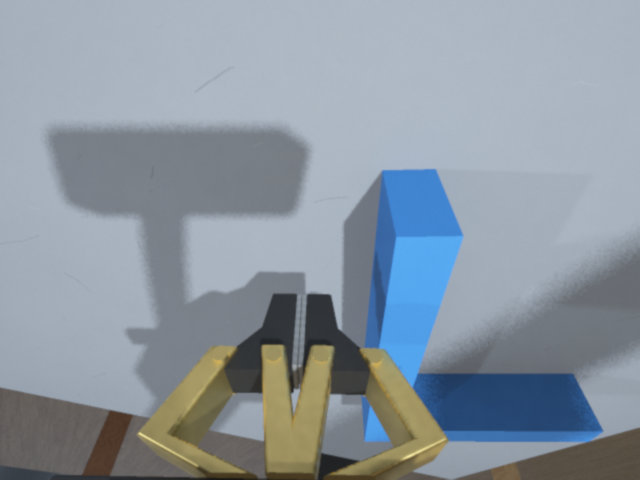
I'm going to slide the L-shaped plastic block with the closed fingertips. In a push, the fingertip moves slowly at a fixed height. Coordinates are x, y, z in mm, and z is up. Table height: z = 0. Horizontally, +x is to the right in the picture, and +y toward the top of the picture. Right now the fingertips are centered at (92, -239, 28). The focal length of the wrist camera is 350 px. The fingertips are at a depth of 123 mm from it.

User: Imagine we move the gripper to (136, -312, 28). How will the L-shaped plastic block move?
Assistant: It slides along with almost no turn.

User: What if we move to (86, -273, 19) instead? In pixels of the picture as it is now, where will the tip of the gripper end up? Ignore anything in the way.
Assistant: (293, 335)

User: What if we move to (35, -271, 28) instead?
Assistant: (167, 351)

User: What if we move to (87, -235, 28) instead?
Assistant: (289, 301)

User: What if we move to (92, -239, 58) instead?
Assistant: (297, 393)

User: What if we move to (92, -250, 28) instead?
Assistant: (303, 325)
